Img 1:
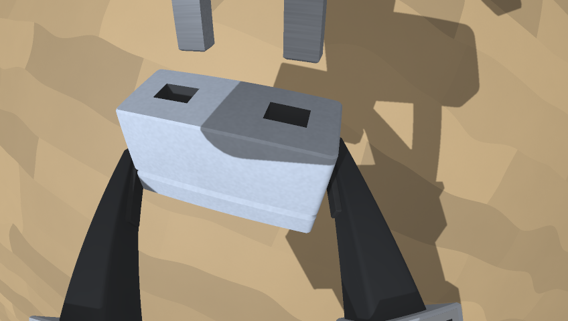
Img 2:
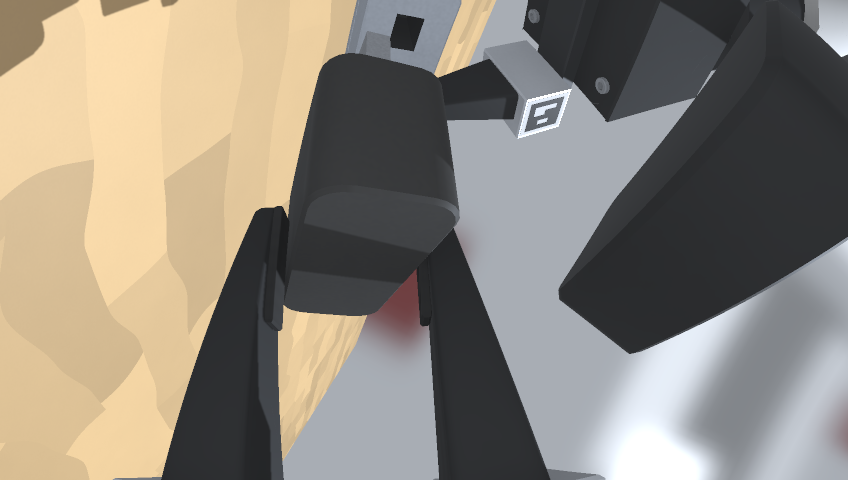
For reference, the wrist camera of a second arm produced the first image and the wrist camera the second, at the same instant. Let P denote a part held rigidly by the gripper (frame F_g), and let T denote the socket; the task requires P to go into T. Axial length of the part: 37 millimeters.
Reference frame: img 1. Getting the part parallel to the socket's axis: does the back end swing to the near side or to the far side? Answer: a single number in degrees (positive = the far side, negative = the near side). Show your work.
Leading end at (246, 51)
10 mm back along its center line: (243, 0)
If it were straight, that would be at (249, 1)
The difference has a component of 0.7 px to the far side
At about 1.28 px/mm, that's 0.7 / 1.28 = 0.5 mm
Its back end leans asin(0.5 / 10) = 3° that way, so its leading end points to the near side
Answer: -3
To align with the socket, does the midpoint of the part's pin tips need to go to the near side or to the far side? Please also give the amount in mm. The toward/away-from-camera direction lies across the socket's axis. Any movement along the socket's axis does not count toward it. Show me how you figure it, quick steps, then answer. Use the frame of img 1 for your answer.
Img 1: leading end at (246, 51), socket at (228, 102)
Img 2: leading end at (356, 90), socket at (391, 77)
Let g be the gap along the axis, d the offset away from img 1's camera, and s the offset to the right in img 1
s ≈ 3.1 mm
In img 1 it looks 9.6 mm out along the axis: 0.83 g + 0.56 d - 0.02 s = 9.6
In img 2 it looks -7.0 mm across the axis (right is positive): -1.0 d = -7.0
Solving: g = 6.9 mm, d = 7.0 mm
Answer: 7.0 mm to the near side
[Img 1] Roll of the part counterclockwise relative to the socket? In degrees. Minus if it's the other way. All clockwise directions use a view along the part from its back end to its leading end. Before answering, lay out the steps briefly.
Across its leading end, its midline runs from (184, 48) to (320, 60)
Matched to the socket, that would run from (181, 50) to (321, 58)
So it's rolled about 5° clockwise
Answer: -5
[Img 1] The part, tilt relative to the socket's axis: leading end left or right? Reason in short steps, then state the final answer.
Leading end at (246, 51)
10 mm back along its center line: (243, 0)
If it were straight, that would be at (249, 1)
The difference has a component of 5.1 px left
At about 5.75 px/mm, that's 5.1 / 5.75 = 0.9 mm
Its back end leans asin(0.9 / 10) = 5° that way, so its leading end points right
Answer: right
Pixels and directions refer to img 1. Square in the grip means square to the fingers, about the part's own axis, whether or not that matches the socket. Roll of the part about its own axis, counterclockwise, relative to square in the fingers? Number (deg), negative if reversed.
-19
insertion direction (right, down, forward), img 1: [-0.11, 0.70, 0.71]
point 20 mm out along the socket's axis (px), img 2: (400, 143)
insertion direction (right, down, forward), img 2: [-0.12, -0.84, 0.54]
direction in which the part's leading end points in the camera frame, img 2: [-0.07, -0.89, 0.46]
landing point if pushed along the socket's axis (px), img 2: (356, 70)
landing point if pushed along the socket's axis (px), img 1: (244, 82)
